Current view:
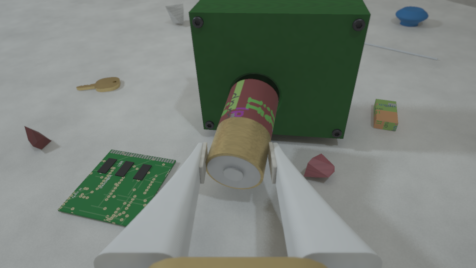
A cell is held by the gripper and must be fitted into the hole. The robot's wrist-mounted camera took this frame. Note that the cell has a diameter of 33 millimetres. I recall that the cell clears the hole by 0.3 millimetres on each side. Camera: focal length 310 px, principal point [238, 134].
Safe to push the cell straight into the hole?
Not yet. Tilt the cell's rear end 11 deg closer to the camera, pivoting on its tip. Shift the cell 0.6 mm right and 3.0 mm farther from the camera. Then guide it straight in.
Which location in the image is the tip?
[253, 98]
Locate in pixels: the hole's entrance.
[254, 97]
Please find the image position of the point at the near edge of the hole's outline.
[259, 75]
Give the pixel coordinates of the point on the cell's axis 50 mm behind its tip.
[237, 157]
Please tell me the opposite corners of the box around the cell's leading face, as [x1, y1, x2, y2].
[229, 78, 278, 116]
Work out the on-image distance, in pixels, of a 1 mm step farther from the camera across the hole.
1.2
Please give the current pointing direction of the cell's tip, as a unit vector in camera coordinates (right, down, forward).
[0.21, -0.74, 0.64]
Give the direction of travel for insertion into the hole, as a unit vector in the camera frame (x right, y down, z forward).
[0.16, -0.61, 0.78]
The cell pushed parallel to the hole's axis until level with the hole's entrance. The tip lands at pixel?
[254, 93]
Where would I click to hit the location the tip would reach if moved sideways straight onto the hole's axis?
[253, 102]
